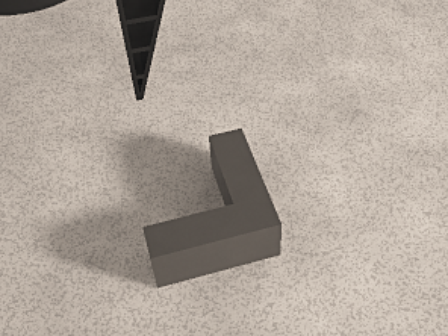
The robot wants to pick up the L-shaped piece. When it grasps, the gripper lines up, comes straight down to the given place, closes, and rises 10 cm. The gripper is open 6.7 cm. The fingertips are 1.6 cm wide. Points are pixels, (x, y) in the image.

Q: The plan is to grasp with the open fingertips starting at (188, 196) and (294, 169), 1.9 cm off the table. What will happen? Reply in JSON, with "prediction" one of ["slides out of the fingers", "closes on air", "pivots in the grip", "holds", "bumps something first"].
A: {"prediction": "holds"}
